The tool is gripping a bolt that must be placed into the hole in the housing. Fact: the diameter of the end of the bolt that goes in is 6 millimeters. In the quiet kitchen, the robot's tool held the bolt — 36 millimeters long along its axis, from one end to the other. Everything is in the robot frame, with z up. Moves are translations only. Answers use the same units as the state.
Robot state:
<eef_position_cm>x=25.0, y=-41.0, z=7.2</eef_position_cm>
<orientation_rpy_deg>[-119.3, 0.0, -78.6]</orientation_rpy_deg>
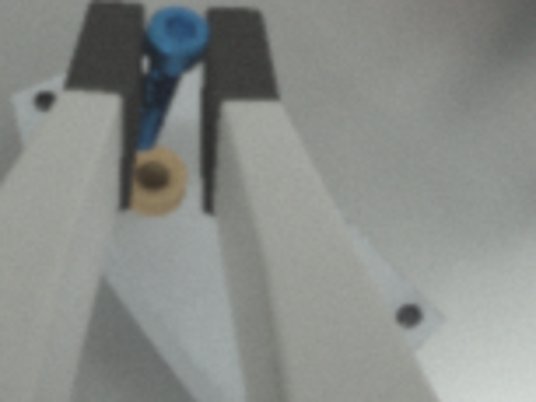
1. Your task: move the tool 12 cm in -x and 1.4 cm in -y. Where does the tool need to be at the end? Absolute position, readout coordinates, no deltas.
x=13.0, y=-42.4, z=7.2
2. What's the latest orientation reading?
[-119.3, 0.0, -78.6]
